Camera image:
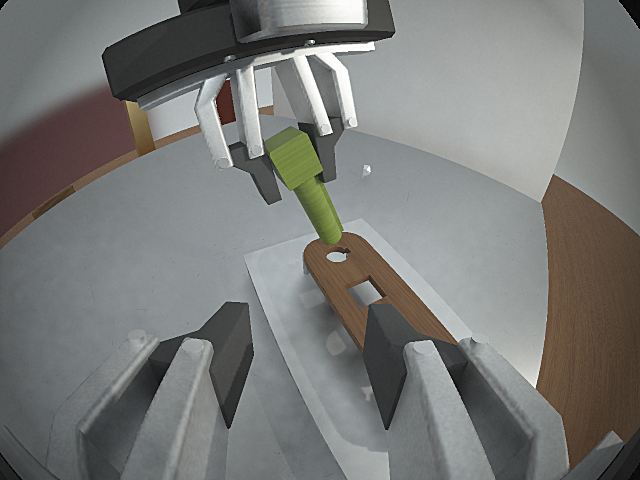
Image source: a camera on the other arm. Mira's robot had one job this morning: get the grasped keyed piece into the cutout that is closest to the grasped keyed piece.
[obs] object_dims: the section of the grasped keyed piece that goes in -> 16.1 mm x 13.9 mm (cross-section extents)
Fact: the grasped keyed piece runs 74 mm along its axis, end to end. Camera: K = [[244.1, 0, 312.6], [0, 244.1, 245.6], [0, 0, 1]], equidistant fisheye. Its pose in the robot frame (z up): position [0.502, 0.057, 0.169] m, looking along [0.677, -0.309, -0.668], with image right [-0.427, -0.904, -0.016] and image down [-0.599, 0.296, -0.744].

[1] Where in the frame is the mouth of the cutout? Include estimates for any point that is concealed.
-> (336, 253)
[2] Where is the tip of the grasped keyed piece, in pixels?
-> (331, 236)
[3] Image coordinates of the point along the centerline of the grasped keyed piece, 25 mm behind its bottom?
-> (317, 209)
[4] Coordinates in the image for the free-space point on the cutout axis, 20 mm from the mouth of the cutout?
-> (338, 231)
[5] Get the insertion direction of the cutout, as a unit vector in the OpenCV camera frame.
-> [0.02, 0.74, 0.67]
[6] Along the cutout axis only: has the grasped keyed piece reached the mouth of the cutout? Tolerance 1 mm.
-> No
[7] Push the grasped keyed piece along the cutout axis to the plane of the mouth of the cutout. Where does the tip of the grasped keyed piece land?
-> (330, 255)
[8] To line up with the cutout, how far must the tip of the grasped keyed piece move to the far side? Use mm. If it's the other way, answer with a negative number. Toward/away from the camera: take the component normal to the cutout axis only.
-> 2.1
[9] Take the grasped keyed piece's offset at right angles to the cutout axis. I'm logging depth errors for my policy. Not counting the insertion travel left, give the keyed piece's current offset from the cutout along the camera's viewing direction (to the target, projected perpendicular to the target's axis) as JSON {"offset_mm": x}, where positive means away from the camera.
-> {"offset_mm": -2.1}
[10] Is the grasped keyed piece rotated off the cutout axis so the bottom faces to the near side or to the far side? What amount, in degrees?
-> 10° to the far side
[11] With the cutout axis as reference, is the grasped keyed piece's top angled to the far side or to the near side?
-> Near side
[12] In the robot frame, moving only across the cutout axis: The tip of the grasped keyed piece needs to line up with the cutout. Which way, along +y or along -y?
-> -y
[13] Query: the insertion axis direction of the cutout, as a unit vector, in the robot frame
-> [0.00, 0.00, -1.00]
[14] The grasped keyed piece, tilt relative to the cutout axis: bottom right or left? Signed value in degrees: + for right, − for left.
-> 19
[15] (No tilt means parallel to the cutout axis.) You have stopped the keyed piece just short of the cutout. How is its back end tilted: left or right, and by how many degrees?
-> Left, 19°
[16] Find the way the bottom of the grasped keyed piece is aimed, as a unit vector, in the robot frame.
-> [-0.03, -0.37, -0.93]
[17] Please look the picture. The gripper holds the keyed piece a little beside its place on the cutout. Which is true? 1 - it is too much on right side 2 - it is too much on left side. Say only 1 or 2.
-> 2
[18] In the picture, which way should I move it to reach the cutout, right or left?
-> right
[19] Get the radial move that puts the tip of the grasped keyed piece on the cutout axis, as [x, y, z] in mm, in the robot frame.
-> [-0.5, -4.9, 0.0]
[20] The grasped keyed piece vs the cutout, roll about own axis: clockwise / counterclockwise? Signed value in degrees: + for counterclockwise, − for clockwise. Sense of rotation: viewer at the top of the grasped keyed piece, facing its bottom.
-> 0
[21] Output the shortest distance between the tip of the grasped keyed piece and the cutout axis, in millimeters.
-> 4.9
